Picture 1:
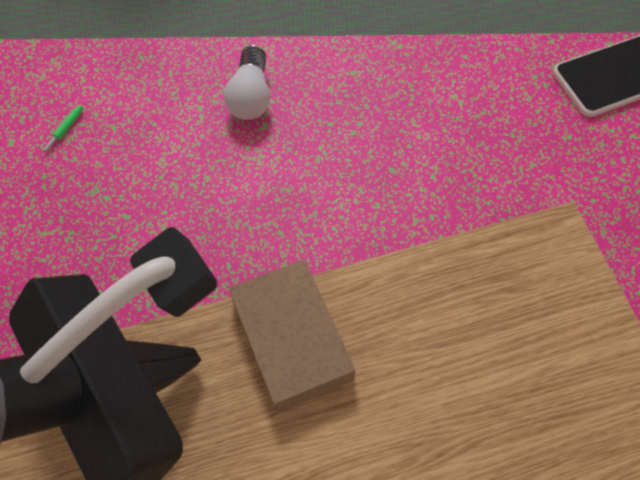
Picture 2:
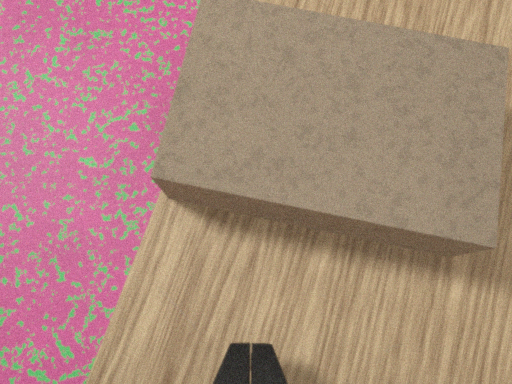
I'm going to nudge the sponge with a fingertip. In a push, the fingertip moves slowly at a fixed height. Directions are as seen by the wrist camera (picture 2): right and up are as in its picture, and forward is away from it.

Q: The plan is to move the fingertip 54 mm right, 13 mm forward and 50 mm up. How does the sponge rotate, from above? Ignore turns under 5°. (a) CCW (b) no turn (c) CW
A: a

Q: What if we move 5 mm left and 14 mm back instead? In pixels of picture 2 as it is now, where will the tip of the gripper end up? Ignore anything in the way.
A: [232, 371]

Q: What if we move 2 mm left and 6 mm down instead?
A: [244, 370]
